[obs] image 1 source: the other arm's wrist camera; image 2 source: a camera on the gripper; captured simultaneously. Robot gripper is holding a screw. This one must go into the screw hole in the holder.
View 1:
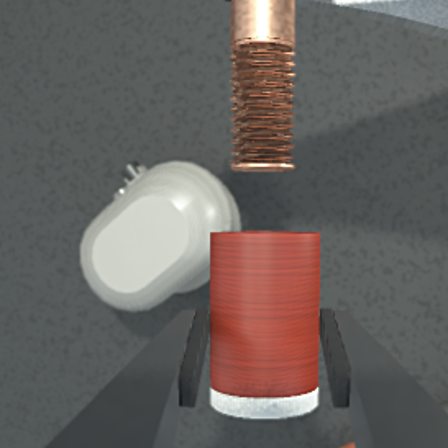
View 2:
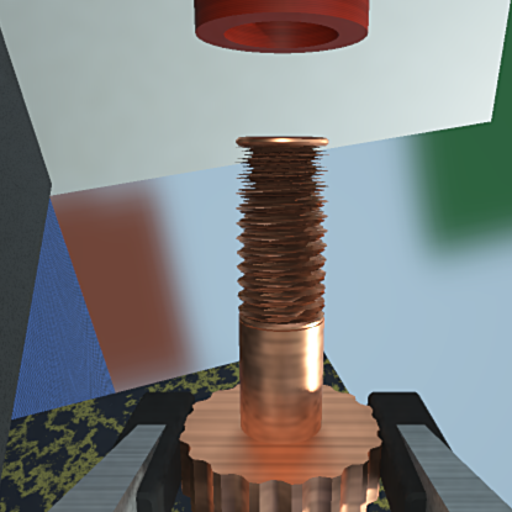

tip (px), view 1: x=262, y=169
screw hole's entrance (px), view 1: x=265, y=232
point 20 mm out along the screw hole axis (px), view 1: x=265, y=123
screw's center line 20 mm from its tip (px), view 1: x=262, y=62
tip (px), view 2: x=282, y=137
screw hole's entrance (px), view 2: x=281, y=36
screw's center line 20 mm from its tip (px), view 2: x=281, y=293
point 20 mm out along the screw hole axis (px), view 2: x=281, y=208
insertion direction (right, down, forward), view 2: [0.00, -0.97, -0.25]
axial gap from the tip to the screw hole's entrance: 11.4 mm
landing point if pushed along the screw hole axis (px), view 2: x=282, y=37
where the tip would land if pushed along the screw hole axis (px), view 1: x=262, y=232
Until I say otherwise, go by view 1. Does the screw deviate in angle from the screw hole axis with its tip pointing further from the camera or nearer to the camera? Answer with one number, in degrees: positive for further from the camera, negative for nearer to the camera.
0
